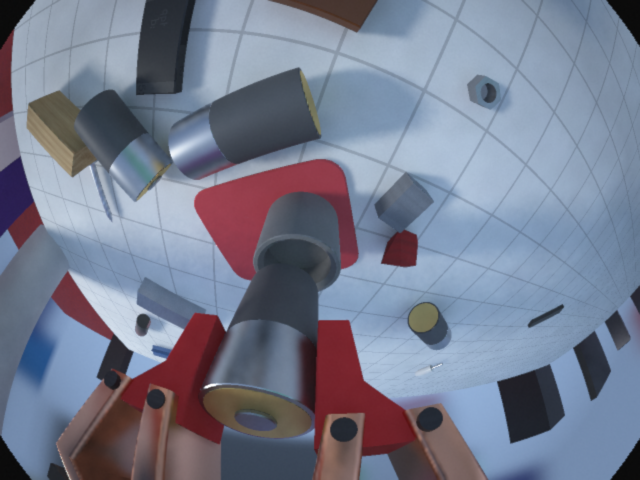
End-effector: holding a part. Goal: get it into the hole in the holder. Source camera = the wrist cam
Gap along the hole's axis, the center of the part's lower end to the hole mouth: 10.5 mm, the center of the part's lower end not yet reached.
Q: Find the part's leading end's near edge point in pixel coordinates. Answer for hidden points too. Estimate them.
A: [287, 263]
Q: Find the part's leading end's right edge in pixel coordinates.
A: [317, 299]
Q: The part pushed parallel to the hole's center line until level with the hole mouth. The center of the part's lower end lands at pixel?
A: [286, 273]
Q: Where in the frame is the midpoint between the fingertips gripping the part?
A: [273, 344]
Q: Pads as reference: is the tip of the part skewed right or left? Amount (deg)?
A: left, 2°
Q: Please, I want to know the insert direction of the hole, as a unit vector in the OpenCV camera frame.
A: [0.01, -0.66, 0.75]
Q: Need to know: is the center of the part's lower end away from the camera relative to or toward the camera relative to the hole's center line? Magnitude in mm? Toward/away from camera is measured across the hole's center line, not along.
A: away, 3.3 mm
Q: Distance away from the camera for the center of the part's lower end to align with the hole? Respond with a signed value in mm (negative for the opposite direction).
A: -3.3
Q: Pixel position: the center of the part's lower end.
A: [283, 294]
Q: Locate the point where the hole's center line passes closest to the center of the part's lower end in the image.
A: [294, 290]
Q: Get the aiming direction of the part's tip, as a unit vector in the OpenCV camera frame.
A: [-0.01, -0.35, 0.94]
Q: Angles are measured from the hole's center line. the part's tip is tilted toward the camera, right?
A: no
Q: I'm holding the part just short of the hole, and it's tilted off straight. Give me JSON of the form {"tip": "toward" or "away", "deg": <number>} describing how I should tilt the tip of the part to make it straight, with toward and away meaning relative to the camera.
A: {"tip": "toward", "deg": 21}
